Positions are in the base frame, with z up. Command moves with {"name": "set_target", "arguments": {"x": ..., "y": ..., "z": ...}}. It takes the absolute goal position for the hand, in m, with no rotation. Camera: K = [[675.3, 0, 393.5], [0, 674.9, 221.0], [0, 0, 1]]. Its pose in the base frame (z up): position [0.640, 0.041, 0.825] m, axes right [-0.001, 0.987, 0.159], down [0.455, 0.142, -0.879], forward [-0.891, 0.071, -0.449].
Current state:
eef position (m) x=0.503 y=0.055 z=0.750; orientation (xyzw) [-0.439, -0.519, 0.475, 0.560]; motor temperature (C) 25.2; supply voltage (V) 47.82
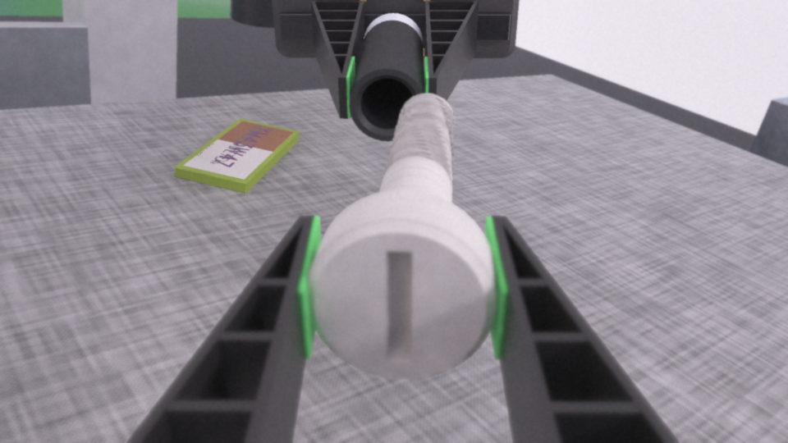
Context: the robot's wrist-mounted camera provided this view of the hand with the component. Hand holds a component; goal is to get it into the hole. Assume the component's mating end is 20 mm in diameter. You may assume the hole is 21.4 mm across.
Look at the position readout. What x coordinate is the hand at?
0.503 m
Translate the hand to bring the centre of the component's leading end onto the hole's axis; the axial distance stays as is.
{"name": "set_target", "arguments": {"x": 0.502, "y": 0.041, "z": 0.742}}
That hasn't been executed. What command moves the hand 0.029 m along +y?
{"name": "set_target", "arguments": {"x": 0.503, "y": 0.084, "z": 0.750}}
